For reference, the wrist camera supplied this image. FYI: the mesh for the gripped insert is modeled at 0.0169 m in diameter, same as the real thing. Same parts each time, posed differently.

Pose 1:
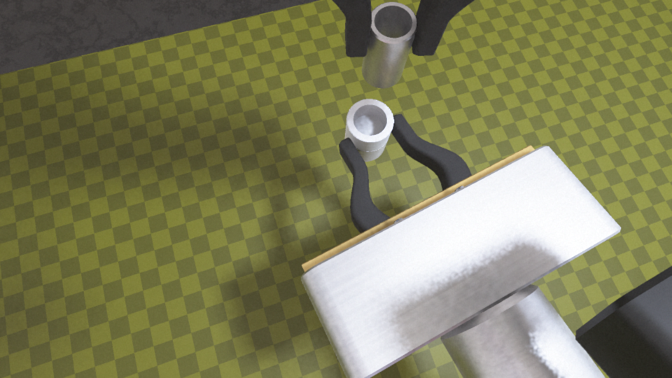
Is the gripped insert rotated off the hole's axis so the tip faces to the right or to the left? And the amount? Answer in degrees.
0°
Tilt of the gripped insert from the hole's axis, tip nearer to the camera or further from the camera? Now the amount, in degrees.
0°
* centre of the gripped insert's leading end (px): (381, 70)
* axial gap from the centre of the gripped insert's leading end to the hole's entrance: 46.5 mm

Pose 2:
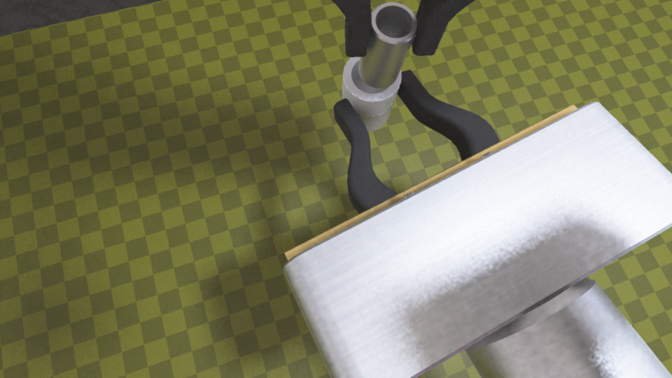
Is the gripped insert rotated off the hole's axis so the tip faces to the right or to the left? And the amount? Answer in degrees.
4° left
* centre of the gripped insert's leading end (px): (378, 70)
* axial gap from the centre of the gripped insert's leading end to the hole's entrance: 7.1 mm
